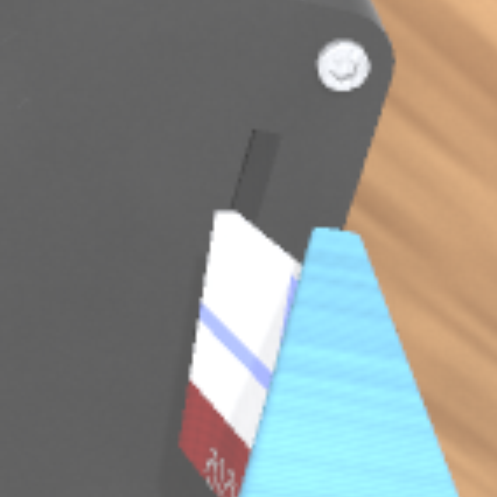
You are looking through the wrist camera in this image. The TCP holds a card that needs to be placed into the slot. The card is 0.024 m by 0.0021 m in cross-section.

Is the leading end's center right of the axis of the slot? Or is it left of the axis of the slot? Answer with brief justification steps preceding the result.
Leading end at (206, 329), slot at (236, 237)
Gap along the axis ≈ 13.6 mm
Pushed straight in, it lands at (197, 260)
Its miss has a component of 42.7 px left
Scale that way ≈ 9.65 px/mm
Offset = 42.7 / 9.65 = 4.4 mm
So: Left
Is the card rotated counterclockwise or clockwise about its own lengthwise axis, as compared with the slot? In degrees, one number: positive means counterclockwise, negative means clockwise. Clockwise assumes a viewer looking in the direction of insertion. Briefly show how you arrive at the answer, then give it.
Across its leading end, its midline runs from (188, 444) to (225, 210)
Matched to the slot, that would run from (182, 444) to (231, 211)
So it's rolled about 3° counterclockwise
So: 3
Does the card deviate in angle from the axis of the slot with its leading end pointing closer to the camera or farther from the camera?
Farther
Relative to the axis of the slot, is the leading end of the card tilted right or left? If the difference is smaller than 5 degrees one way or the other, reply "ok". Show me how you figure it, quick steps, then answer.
Leading end at (206, 329)
10 mm back along its center line: (243, 367)
If it were straight, that would be at (214, 388)
The difference has a component of 31.4 px right
At about 11.01 px/mm, that's 31.4 / 11.01 = 2.9 mm
Its rear end leans asin(2.9 / 10) = 17° that way, so its leading end points left
So: Left
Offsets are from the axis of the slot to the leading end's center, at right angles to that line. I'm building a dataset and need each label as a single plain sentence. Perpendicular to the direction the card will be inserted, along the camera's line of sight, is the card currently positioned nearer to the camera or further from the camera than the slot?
It is positioned further from the camera.
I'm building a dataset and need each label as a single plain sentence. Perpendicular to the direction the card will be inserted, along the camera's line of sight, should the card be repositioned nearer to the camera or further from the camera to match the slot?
It should be repositioned nearer to the camera.
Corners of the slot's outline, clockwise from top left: (253, 128), (282, 134), (221, 340), (192, 335)
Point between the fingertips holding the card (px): (293, 369)
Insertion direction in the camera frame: [-0.17, -0.43, 0.89]
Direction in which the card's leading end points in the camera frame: [-0.43, -0.24, 0.87]
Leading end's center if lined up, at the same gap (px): (249, 305)
